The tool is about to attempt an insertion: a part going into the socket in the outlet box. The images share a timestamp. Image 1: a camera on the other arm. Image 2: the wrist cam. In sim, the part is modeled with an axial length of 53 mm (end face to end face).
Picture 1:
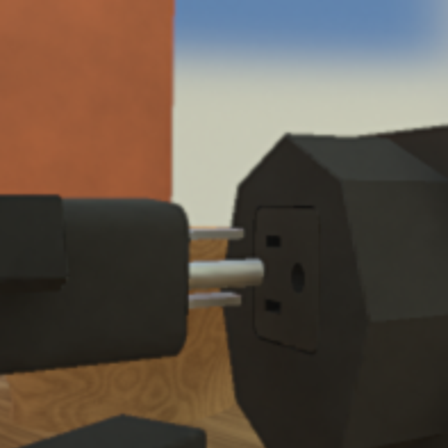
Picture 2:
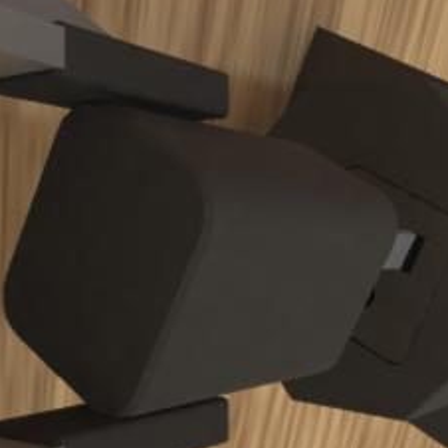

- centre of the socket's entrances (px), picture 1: (284,276)
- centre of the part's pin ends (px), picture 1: (248,268)
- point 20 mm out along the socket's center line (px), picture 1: (181,281)
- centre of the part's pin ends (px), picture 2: (364,257)
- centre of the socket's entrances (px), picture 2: (373,263)
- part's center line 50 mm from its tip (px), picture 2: (119,257)
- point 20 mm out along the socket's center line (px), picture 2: (305,264)
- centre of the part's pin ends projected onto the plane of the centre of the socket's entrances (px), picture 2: (384,257)
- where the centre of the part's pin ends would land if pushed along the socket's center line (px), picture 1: (279,266)
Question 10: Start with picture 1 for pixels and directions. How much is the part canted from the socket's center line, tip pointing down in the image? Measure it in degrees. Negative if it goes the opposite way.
0
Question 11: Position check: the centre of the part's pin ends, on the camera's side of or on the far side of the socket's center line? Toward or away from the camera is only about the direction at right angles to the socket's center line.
far side
